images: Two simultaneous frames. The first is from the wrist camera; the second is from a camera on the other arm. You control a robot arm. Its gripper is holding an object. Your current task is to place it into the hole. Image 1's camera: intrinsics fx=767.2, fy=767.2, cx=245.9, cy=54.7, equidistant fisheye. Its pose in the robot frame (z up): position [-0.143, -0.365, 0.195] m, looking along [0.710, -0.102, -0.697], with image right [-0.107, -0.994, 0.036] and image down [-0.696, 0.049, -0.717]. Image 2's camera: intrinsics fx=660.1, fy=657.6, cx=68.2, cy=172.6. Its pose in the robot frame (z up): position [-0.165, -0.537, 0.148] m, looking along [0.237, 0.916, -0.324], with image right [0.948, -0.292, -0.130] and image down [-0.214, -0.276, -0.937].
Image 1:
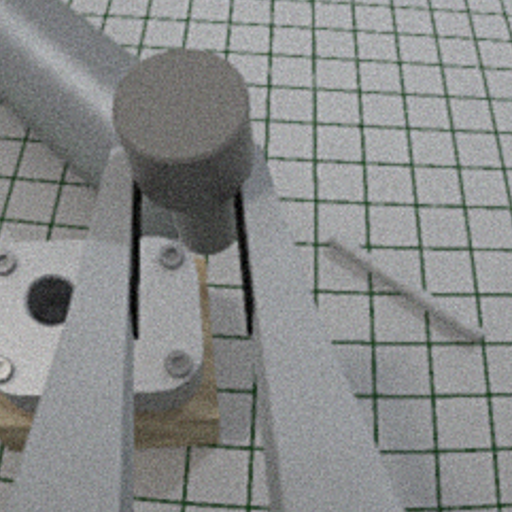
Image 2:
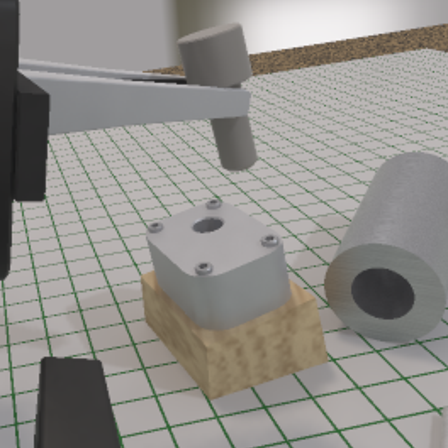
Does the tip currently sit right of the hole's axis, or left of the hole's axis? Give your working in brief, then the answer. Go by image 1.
Tip at [208, 230], hole at [51, 300]
Gap along the axis ≈ 33.8 mm
Pushed straight in, it lands at [207, 294]
Its miss has a component of 153.5 px right
Scale that way ≈ 4.58 px/mm
Offset = 153.5 / 4.58 = 33.5 mm
Answer: right

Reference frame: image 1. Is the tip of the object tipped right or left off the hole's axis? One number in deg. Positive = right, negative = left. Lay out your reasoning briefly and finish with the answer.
Tip at [208, 230]
30 mm back along its center line: [189, 145]
If it were straight, that would be at [210, 143]
The difference has a component of 20.5 px left
At about 6.84 px/mm, that's 20.5 / 6.84 = 3.0 mm
Its back end leans asin(3.0 / 30) = 6° that way, so its tip points right
Answer: 6
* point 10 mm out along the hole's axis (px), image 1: [42, 284]
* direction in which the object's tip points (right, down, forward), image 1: [0.05, 0.60, 0.79]
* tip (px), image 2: [240, 166]
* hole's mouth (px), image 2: [207, 224]
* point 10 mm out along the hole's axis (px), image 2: [202, 200]
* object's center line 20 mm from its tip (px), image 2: [225, 103]
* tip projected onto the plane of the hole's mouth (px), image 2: [258, 261]

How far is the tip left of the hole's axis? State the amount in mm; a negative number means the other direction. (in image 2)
-14.2

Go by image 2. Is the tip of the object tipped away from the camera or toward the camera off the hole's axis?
toward

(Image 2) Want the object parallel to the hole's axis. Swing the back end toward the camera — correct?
yes
